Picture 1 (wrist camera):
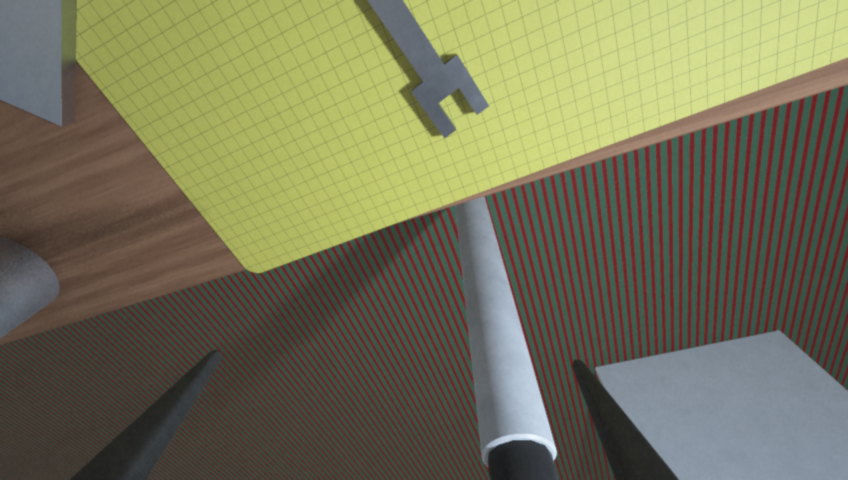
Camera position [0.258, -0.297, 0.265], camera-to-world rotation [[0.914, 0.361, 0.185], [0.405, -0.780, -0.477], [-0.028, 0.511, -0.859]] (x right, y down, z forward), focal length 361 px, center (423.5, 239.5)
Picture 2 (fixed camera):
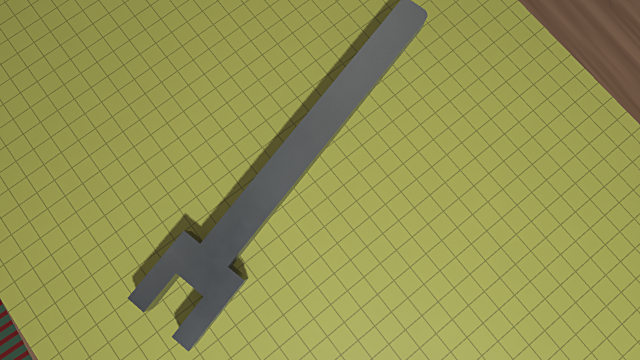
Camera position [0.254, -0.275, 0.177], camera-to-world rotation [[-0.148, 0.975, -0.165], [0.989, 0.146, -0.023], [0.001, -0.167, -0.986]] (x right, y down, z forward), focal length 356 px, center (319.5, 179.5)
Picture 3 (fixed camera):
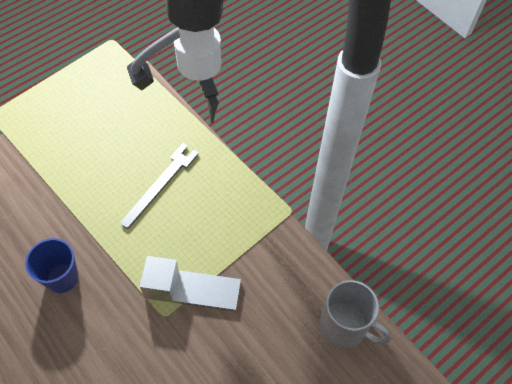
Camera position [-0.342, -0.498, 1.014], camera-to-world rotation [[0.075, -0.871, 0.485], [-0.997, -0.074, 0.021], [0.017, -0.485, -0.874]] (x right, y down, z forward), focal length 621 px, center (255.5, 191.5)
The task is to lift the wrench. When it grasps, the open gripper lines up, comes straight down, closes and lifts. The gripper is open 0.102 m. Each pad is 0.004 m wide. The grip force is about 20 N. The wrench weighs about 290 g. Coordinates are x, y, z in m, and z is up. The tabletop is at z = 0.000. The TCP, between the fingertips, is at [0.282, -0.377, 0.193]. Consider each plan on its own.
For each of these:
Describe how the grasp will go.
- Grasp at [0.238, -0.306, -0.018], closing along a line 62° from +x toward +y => A finger hits the table on the way in.
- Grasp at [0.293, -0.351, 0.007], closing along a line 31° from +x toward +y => It slips out of the fingers as they lift.
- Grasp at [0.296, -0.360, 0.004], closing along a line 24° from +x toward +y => The fingers miss it, and close on air.
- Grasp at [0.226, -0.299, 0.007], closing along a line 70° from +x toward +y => It's held firmly, and lifts cleanly.
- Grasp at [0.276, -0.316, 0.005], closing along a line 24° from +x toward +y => It swings in the fingers, since they grip too far from its center of mass.
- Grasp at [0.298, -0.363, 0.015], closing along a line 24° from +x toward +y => The fingers miss it, and close on air.
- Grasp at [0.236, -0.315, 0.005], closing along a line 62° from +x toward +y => It's held firmly, and lifts cleanly.
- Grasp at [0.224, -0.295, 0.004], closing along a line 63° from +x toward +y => It's held firmly, and lifts cleanly.
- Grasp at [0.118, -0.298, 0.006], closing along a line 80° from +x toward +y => A finger hits the wrench on the way in.
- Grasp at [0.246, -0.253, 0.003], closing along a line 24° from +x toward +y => A finger hits the wrench on the way in.
